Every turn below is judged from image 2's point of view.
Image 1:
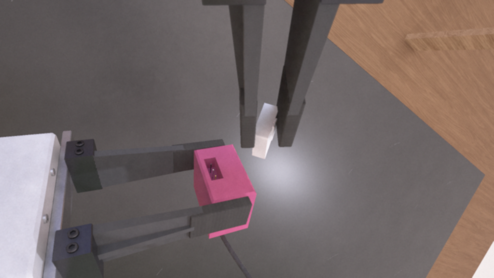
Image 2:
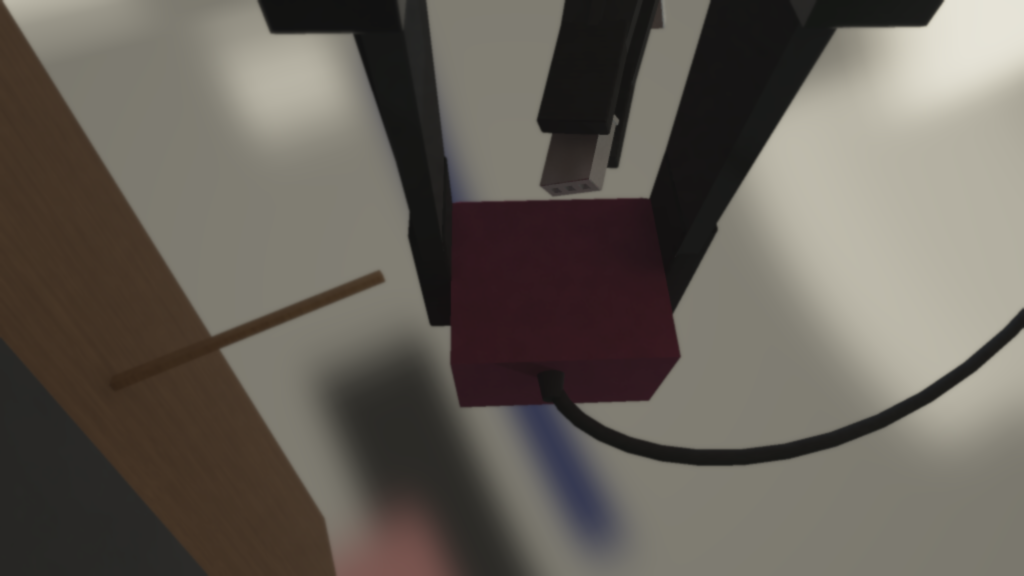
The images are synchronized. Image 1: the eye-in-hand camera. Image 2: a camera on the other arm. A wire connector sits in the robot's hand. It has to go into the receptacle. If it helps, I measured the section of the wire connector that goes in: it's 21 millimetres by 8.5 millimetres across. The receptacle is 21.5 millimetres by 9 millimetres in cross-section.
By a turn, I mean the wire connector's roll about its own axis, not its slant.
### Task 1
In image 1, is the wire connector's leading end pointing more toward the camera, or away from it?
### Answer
Away
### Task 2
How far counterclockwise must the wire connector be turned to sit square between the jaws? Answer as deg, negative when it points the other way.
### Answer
-21
